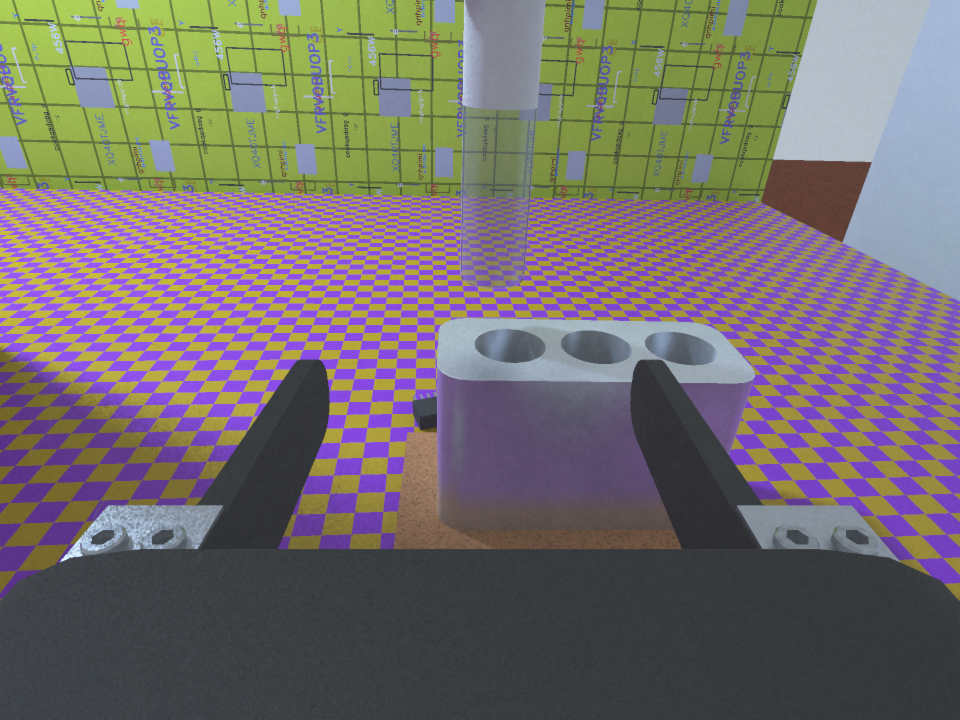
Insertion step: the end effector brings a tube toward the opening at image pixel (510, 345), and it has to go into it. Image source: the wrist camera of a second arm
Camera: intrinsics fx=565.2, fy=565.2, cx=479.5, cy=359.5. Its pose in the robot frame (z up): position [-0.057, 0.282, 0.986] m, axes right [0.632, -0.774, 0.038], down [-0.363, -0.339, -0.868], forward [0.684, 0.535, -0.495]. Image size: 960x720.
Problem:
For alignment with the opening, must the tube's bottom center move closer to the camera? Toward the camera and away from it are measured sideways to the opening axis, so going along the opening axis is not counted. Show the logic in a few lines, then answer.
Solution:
Bottom at (492, 278), opening at (510, 345)
Gap along the axis ≈ 19.6 mm
Pushed straight in, it lands at (489, 328)
Its miss has a component of 15.1 px farther from the camera
Scale that way ≈ 1.29 px/mm
Offset = 15.1 / 1.29 = 11.7 mm
=> yes
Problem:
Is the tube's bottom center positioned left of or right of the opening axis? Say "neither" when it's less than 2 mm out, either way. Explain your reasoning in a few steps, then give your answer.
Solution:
Bottom at (492, 278), opening at (510, 345)
Gap along the axis ≈ 19.6 mm
Pushed straight in, it lands at (489, 328)
Its miss has a component of 21.5 px left
Scale that way ≈ 2.82 px/mm
Offset = 21.5 / 2.82 = 7.6 mm
=> left
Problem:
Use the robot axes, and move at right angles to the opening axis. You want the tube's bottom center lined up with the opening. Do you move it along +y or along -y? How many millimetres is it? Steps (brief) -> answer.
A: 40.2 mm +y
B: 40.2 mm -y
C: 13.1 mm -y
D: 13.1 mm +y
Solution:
Move right ≈ 7.6 mm, along [0.59, -0.81, 0.00]
Move farther from the camera ≈ -11.7 mm, along [0.81, 0.59, 0.00]
y: 7.6 × -0.81 + -11.7 × 0.59 = -13.1 mm
=> C
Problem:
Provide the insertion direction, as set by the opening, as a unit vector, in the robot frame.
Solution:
[0.00, 0.00, -1.00]
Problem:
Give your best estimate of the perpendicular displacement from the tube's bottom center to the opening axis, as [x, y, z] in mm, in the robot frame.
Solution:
[-5.0, -13.0, 0.0]
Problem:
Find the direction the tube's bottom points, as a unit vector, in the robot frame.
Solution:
[0.01, 0.00, -1.00]
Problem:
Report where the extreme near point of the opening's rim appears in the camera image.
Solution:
(509, 362)
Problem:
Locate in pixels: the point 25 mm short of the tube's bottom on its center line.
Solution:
(495, 205)
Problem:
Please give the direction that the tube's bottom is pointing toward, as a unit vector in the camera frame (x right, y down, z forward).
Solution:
[-0.03, 0.87, 0.50]
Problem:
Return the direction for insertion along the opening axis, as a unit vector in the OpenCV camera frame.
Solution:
[-0.04, 0.87, 0.50]
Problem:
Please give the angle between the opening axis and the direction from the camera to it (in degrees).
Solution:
62
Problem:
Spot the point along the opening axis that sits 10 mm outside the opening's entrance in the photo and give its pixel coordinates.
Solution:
(511, 318)
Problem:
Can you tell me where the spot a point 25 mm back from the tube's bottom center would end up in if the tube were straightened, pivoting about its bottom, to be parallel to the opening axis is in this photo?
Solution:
(495, 205)
